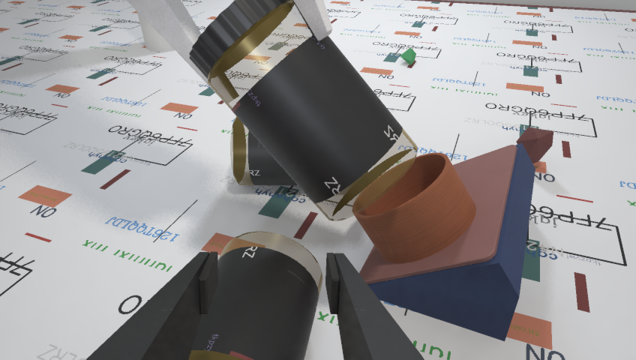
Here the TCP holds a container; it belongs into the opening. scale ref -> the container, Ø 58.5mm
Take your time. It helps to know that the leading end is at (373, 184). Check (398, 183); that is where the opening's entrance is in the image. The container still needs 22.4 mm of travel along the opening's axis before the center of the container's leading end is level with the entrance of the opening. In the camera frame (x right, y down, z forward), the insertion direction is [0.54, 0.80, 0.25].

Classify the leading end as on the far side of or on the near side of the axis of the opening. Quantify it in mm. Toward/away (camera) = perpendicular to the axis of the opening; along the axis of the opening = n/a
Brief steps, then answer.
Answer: Leading end at (373, 184), opening at (398, 183)
Gap along the axis ≈ 22.4 mm
Pushed straight in, it lands at (394, 218)
Its miss has a component of 27.4 px to the near side
Scale that way ≈ 0.66 px/mm
Offset = 27.4 / 0.66 = 41.5 mm
Answer: Near side, 41.5 mm
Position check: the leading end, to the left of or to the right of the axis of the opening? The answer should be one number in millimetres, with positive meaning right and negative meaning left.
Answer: -12.0
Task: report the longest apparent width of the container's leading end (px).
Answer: 107 px
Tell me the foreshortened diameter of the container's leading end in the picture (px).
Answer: 27 px
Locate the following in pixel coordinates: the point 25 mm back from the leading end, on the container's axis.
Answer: (341, 147)
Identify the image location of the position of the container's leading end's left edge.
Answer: (332, 216)
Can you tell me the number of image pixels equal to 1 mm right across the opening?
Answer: 1.7
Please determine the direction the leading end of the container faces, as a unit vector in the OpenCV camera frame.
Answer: [0.65, 0.74, 0.17]
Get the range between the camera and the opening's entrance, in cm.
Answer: 27.5 cm
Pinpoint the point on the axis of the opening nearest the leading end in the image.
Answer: (379, 153)
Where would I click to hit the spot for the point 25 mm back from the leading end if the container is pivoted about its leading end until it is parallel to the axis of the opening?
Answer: (347, 143)
